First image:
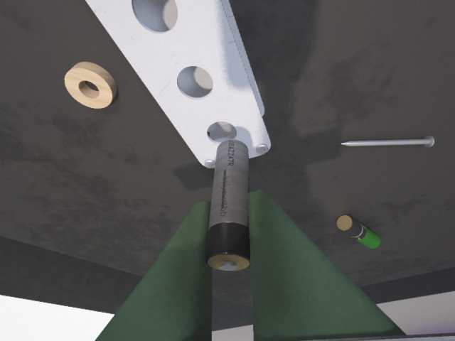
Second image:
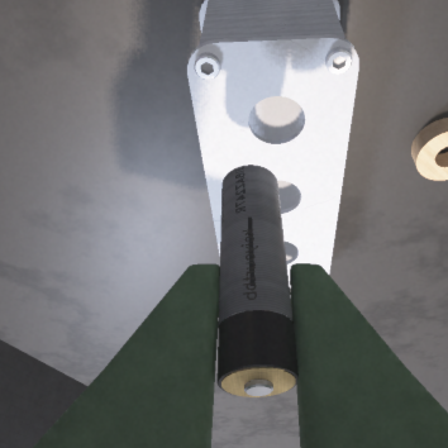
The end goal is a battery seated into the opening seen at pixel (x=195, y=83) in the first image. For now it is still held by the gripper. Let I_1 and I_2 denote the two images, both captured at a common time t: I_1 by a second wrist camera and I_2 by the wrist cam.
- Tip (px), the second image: x=250, y=185
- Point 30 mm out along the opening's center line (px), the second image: x=281, y=272
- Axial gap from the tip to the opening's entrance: 21.0 mm
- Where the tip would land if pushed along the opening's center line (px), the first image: x=232, y=123
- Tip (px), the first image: x=232, y=151
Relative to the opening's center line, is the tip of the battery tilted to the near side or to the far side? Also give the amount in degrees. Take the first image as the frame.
Near side, 1°
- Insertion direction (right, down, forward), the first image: [-0.01, -0.73, 0.68]
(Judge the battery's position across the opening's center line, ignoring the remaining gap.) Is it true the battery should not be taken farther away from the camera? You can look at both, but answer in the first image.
Yes
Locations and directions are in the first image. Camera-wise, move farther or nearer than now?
Nearer
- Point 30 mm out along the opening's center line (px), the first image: x=186, y=124
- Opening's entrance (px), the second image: x=277, y=198
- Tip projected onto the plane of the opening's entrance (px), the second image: x=250, y=135
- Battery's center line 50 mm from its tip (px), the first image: x=228, y=263
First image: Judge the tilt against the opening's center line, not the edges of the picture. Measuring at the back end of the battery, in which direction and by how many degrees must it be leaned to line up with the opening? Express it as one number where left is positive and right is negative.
-2°
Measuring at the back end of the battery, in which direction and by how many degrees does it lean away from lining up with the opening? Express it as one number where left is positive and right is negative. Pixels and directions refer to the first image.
+2°
